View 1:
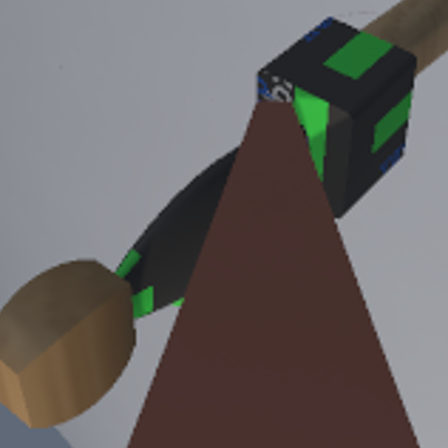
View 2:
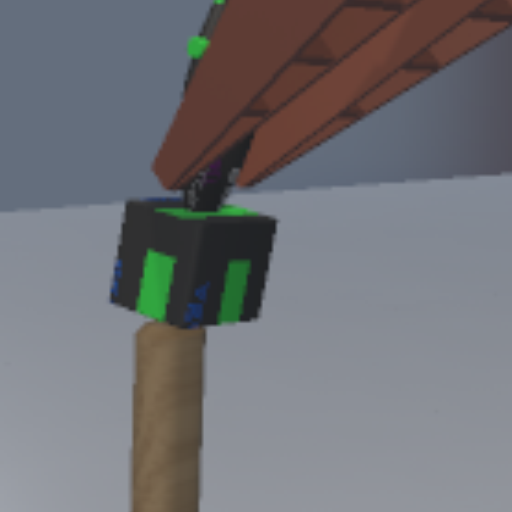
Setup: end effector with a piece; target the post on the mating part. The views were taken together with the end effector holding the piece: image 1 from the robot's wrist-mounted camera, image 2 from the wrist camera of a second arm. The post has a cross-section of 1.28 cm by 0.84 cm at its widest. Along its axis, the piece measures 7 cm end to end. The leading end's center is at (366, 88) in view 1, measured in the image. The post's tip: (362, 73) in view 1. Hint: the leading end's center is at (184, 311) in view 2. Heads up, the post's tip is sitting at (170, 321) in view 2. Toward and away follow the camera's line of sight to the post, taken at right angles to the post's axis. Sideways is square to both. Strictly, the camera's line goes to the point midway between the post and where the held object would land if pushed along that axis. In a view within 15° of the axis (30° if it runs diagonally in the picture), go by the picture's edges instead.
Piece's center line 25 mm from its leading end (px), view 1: (262, 179)
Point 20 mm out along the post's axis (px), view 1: (268, 141)
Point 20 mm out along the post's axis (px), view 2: (174, 197)
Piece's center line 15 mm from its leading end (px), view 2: (201, 219)
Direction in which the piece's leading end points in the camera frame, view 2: [-0.17, 0.96, 0.21]
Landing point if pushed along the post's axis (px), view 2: (183, 324)
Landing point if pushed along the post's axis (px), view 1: (375, 81)

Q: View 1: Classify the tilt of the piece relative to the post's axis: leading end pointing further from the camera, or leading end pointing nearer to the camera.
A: Further

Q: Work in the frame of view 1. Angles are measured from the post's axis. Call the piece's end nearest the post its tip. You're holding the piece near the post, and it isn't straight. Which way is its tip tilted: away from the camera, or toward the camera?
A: away

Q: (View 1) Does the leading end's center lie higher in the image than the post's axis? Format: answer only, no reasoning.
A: No

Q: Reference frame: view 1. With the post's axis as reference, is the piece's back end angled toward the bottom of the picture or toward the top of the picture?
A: Down

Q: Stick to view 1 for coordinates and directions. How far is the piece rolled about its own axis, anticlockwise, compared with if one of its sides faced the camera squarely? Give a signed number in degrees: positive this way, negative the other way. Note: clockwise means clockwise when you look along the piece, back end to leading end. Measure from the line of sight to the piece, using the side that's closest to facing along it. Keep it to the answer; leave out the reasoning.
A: 31
